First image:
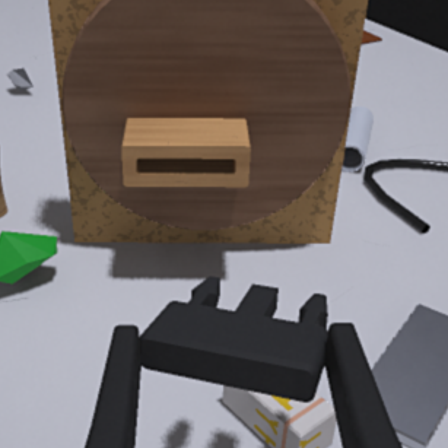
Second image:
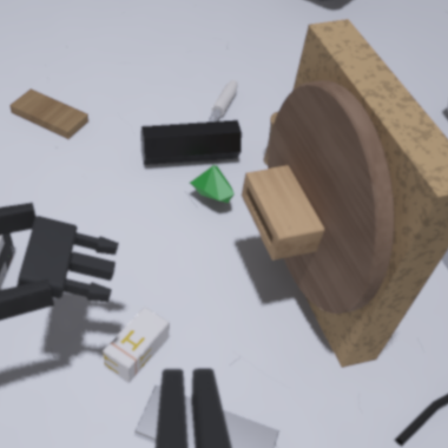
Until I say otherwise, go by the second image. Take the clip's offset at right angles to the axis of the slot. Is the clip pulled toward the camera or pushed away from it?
pulled

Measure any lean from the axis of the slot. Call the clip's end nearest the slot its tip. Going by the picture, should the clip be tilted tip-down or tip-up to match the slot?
tip-up

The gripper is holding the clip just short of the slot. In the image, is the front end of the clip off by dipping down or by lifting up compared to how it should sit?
down

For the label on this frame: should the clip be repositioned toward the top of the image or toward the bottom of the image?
Top
